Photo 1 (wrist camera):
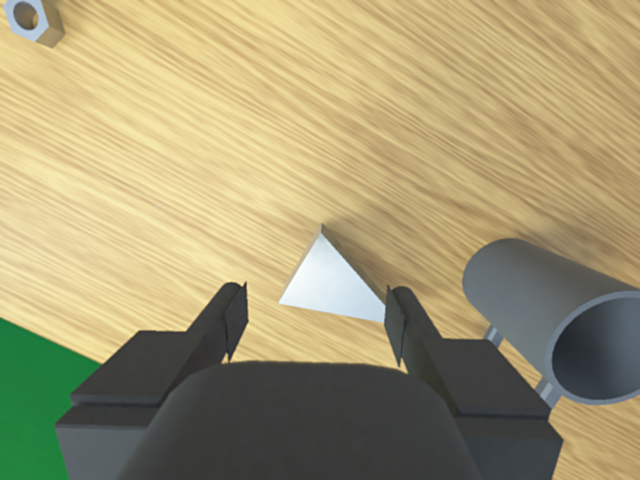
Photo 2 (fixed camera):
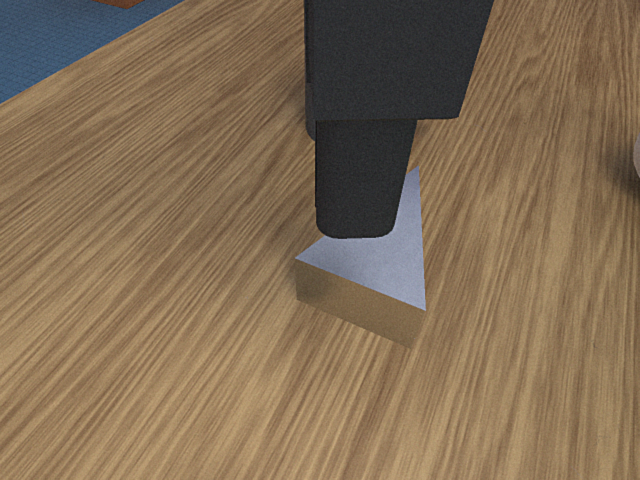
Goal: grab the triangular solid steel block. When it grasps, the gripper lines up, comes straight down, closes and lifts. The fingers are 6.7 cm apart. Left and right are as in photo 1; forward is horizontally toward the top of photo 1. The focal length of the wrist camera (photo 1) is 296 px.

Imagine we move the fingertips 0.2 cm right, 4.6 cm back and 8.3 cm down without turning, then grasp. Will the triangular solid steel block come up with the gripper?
No

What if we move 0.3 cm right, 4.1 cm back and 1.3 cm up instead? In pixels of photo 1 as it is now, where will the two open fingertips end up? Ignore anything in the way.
(252, 391) and (391, 395)

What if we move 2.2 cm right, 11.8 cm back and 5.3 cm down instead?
(304, 409) and (391, 411)

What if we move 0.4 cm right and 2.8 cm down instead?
(266, 279) and (382, 282)

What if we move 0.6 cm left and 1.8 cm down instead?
(244, 286) and (367, 289)
